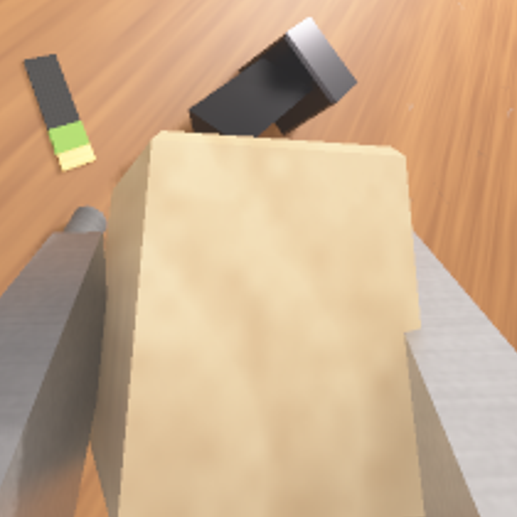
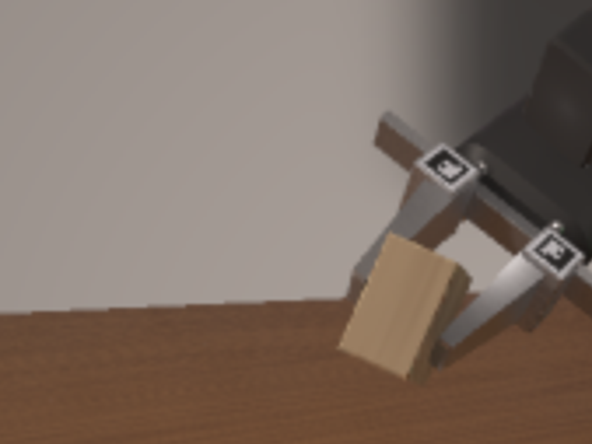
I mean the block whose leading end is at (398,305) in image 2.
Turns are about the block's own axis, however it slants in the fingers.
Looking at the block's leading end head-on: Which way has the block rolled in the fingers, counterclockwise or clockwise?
Counterclockwise

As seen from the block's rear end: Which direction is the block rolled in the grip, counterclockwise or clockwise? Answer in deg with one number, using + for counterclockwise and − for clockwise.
-14.2

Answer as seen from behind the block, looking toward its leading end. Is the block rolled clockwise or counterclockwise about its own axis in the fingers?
Clockwise
